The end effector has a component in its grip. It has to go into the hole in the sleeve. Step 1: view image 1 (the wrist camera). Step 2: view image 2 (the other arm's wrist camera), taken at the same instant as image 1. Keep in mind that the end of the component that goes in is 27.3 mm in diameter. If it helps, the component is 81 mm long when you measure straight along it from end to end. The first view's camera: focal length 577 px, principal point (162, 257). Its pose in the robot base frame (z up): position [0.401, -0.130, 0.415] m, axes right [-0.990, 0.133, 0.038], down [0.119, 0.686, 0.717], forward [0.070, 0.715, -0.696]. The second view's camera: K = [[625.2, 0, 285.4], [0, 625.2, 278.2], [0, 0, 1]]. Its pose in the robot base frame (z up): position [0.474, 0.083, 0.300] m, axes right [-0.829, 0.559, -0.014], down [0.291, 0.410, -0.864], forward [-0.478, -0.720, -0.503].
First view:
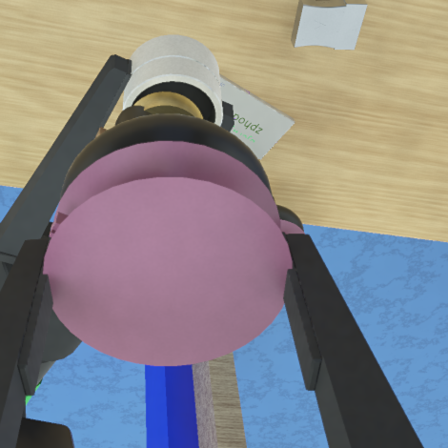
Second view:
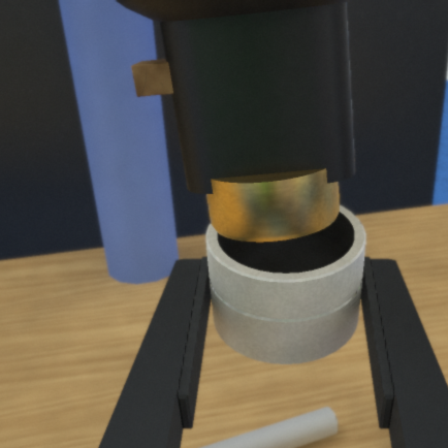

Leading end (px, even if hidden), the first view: (164, 128)
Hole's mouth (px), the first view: (172, 117)
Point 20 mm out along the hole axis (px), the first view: (172, 157)
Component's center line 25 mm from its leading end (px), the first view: (165, 164)
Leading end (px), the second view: (275, 219)
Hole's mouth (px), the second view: (285, 232)
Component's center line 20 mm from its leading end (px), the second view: (265, 123)
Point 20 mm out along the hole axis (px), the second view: (285, 147)
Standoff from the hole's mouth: 4.5 mm
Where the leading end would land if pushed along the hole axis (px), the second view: (275, 236)
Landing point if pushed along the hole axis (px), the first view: (164, 119)
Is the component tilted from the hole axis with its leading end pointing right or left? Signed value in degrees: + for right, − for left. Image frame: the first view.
-1
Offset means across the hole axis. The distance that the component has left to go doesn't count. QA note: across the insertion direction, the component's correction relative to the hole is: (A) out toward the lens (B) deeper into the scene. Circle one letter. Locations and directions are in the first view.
A
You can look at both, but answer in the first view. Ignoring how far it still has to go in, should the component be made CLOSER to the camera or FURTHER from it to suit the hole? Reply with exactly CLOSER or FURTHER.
CLOSER
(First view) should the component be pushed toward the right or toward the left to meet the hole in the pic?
toward the right
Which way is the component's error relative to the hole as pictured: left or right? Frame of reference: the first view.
Left
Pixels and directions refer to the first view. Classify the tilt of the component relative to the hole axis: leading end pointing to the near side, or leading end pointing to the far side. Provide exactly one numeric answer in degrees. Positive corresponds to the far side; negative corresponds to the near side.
14
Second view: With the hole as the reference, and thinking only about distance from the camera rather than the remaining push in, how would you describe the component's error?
Closer to the camera than the target
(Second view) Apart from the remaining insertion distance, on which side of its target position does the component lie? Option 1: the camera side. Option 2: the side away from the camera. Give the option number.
1
